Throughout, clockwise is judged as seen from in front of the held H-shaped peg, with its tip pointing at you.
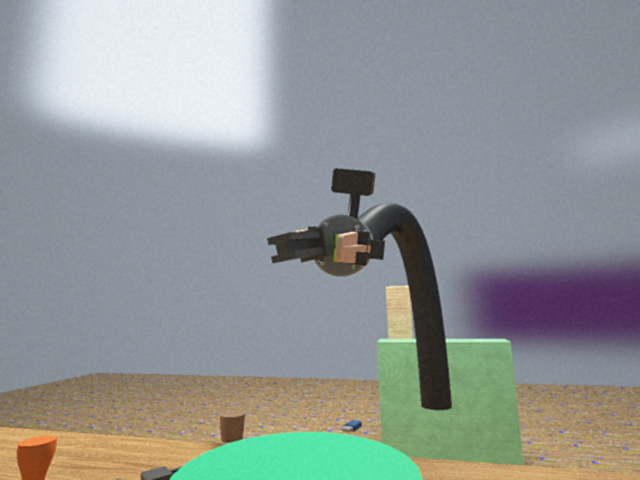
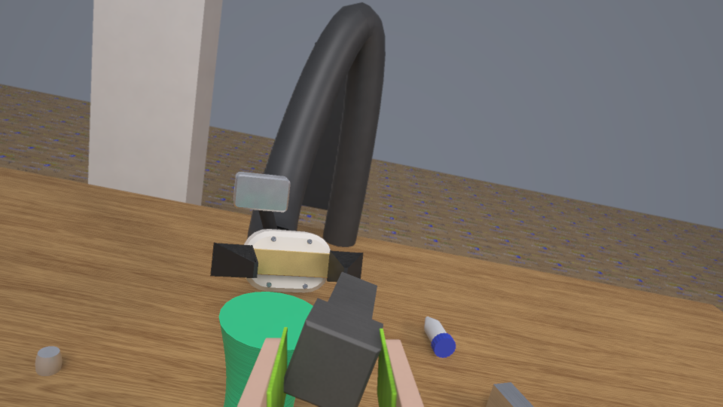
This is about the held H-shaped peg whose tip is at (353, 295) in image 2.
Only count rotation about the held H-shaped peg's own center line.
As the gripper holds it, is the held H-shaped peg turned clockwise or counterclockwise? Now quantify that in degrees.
19° counterclockwise
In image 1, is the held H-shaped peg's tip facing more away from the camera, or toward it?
toward
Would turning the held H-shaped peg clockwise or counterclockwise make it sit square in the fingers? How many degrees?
19° clockwise
